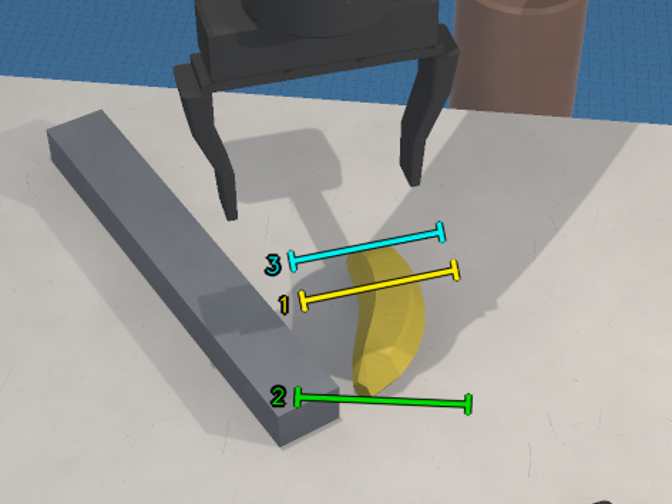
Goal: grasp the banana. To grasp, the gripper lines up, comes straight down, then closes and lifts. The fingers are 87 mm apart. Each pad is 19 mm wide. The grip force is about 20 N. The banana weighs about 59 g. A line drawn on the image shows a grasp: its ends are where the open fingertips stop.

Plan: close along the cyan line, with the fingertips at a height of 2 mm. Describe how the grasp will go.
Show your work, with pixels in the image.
Open fingertips: (292, 261) and (440, 232)
Way in: clear.
The fingers overlap it by 11 mm from their tips.
They only catch its edge, so the first finger pushes it aside.
Answer: A finger catches its edge, and pushes it aside.
